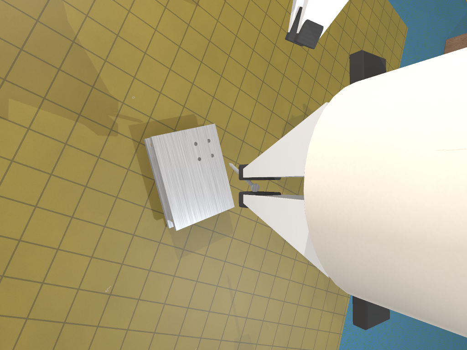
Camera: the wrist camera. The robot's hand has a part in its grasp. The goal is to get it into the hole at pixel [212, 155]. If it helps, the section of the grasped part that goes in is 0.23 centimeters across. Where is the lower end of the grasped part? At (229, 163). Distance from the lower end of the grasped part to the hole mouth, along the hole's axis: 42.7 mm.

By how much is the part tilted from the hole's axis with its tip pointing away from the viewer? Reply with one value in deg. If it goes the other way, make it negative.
+13
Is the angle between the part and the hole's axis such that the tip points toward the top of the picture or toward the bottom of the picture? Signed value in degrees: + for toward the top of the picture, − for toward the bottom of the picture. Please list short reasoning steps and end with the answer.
Tip at (229, 163)
30 mm back along its center line: (247, 180)
If it were straight, that would be at (256, 161)
The difference has a component of 18.8 px toward the bottom of the picture
At about 1.65 px/mm, that's 18.8 / 1.65 = 11.4 mm
Its rear end leans asin(11.4 / 30) = 22° that way, so its tip points toward the top of the picture
Answer: +22
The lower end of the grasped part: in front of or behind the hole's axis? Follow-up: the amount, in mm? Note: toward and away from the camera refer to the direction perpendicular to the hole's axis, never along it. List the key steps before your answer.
Tip at (229, 163), hole at (212, 155)
Gap along the axis ≈ 42.7 mm
Pushed straight in, it lands at (199, 165)
Its miss has a component of 13.7 px toward the viewer
Scale that way ≈ 1.07 px/mm
Offset = 13.7 / 1.07 = 12.8 mm
Answer: 12.8 mm in front
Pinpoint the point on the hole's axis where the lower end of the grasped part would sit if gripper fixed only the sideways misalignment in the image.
(243, 151)
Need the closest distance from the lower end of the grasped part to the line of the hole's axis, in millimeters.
14.5
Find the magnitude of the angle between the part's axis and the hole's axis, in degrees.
25
